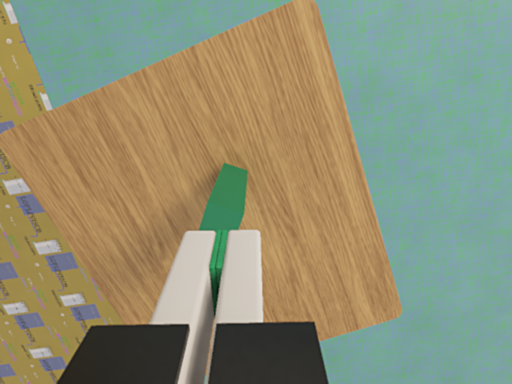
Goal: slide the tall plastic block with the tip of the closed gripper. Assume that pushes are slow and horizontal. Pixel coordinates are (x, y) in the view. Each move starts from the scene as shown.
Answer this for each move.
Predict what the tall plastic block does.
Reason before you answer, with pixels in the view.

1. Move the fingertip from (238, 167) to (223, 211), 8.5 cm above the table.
Center of mass: (226, 200)
The push is 8.5 cm up, and the edge of the base is 1.7 cm past the center of mass.
Tipping takes table friction over about 0.2, and most tables have more.
Answer: It starts to tip over.

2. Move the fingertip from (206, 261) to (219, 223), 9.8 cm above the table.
Center of mass: (226, 200)
The push is 9.8 cm up, and the edge of the base is 1.7 cm past the center of mass.
Tipping takes table friction over about 0.2, and most tables have more.
Answer: It starts to tip over.
